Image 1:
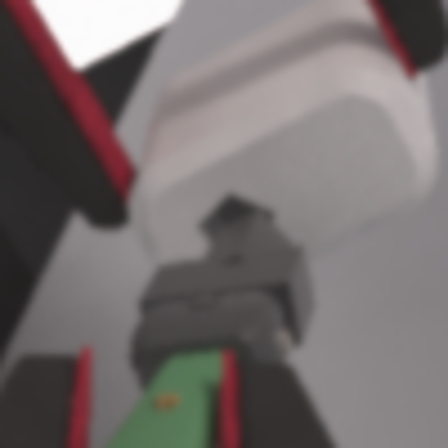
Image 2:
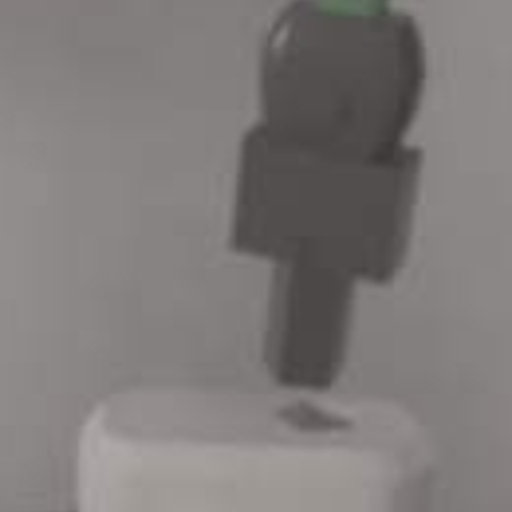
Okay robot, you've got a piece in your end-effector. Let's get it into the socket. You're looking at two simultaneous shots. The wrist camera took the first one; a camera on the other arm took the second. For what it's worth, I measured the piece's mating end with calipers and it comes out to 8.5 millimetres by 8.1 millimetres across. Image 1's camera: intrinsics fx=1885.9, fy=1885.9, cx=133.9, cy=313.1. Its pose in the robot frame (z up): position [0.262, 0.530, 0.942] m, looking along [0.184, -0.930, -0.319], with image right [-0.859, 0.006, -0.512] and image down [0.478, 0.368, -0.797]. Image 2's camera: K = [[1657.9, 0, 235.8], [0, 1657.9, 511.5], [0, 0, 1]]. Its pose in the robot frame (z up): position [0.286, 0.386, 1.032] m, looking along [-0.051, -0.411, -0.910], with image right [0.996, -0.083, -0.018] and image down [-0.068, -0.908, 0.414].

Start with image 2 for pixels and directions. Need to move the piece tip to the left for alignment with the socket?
No
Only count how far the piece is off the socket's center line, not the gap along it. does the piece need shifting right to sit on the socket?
yes
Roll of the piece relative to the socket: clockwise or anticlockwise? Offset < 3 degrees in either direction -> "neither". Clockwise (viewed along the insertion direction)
Clockwise
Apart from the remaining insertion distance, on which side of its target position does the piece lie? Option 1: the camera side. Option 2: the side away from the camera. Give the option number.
2
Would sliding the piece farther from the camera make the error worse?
Yes
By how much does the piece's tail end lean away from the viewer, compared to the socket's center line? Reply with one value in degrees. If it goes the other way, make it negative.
-6
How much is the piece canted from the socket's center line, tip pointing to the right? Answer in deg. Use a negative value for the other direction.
-4
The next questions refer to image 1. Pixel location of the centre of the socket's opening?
(237, 231)
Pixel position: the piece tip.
(254, 245)
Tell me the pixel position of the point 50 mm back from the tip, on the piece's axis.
(171, 429)
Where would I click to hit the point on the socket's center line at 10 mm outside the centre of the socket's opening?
(233, 264)
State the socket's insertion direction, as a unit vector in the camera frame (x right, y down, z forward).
[0.09, -0.41, 0.91]
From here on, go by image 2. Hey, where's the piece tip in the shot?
(302, 373)
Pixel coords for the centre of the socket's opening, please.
(318, 415)
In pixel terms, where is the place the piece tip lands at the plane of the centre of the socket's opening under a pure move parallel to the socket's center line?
(300, 410)
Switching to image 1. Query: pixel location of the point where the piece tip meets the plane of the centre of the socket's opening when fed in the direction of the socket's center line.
(256, 232)
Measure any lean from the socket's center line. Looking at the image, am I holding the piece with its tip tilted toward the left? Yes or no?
No
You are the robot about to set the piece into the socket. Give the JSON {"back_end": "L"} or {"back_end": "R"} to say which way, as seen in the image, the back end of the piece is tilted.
{"back_end": "L"}
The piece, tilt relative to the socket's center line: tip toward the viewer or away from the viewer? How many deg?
Away, 2 degrees
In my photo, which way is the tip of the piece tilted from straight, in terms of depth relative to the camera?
Away from the camera
